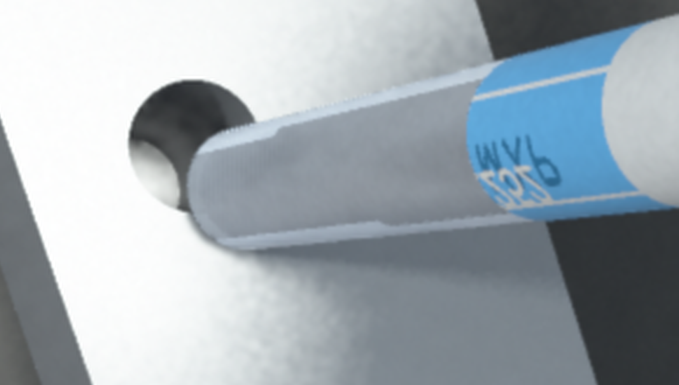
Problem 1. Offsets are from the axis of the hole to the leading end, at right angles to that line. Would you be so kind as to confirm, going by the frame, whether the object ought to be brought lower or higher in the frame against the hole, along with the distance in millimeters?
Higher, 3.8 mm
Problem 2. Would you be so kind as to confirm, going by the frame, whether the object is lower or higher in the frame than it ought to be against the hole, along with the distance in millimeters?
Lower, 3.8 mm
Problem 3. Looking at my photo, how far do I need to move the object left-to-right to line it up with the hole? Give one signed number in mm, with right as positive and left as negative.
-3.5 mm
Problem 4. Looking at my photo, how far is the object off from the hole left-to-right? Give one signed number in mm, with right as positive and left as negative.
+3.5 mm
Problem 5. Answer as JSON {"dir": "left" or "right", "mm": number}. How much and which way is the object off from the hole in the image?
{"dir": "right", "mm": 3.5}
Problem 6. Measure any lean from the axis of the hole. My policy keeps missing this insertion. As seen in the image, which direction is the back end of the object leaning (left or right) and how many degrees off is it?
Right, 11 degrees
